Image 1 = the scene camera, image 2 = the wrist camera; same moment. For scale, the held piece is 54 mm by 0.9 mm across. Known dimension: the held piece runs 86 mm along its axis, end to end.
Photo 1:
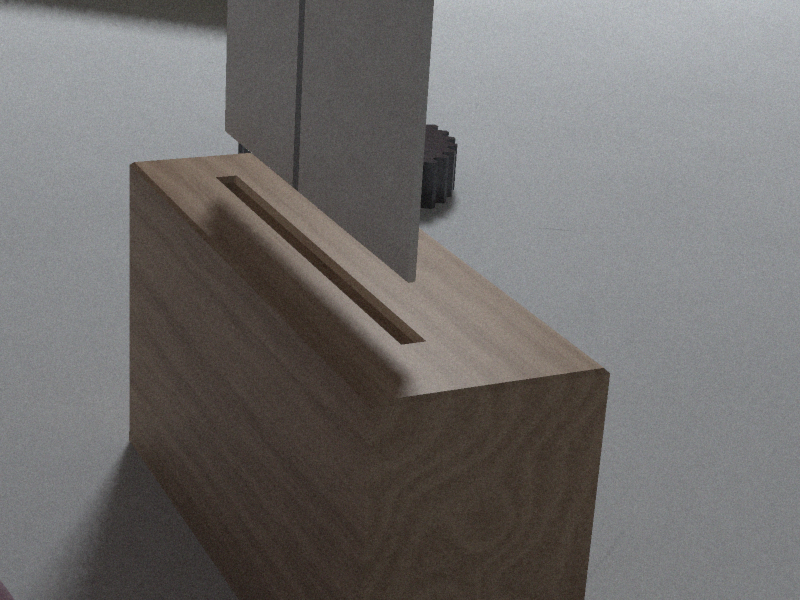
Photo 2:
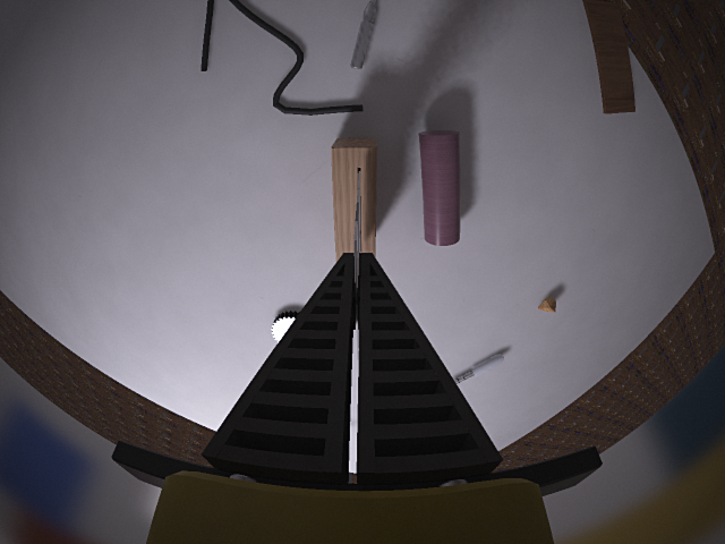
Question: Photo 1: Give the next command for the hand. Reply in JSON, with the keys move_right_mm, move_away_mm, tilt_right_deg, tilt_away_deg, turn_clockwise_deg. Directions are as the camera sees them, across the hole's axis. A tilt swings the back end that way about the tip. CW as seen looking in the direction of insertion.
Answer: {"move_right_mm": 0.2, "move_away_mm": 0.0, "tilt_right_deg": 0, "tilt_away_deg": 0, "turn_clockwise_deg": 0}

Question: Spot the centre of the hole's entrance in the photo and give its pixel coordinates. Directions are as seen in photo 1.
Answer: (309, 250)

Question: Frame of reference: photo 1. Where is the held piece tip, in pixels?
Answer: (309, 199)

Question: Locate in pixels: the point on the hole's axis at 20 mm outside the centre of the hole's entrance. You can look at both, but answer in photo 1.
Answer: (316, 80)

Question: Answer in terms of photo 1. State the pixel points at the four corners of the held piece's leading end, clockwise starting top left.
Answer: (228, 135), (235, 134), (409, 278), (401, 278)

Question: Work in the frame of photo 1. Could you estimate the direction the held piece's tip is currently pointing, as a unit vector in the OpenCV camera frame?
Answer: [-0.06, 0.93, 0.37]

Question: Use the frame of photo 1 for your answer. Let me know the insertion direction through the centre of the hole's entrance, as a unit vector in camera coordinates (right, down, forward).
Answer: [-0.06, 0.93, 0.37]

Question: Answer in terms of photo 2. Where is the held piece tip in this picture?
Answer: (360, 215)

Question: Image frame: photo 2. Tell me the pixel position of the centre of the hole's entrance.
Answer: (359, 211)

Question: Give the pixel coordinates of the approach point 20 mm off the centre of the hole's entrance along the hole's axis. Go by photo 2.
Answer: (359, 224)

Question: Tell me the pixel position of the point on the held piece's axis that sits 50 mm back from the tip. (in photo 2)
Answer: (358, 257)

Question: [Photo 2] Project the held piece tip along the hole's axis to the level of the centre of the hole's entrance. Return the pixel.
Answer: (360, 211)

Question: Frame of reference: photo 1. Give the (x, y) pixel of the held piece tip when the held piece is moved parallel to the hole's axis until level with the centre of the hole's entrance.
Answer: (307, 250)
